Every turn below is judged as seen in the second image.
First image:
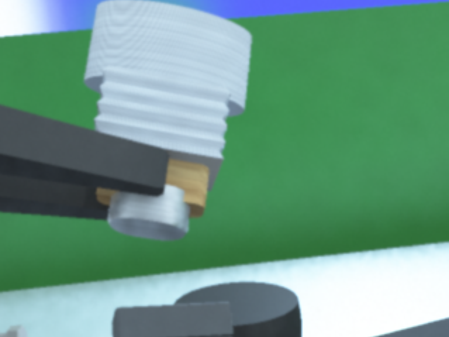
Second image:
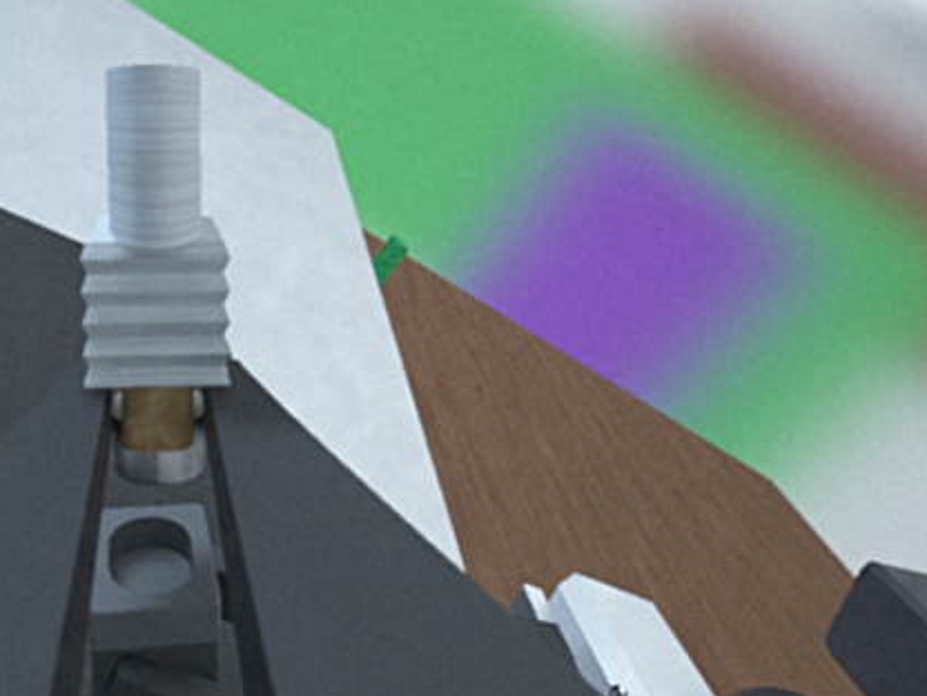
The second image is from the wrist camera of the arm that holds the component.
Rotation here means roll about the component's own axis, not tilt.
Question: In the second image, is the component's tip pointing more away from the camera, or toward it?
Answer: away

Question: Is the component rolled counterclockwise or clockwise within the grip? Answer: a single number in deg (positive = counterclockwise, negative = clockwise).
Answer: 0
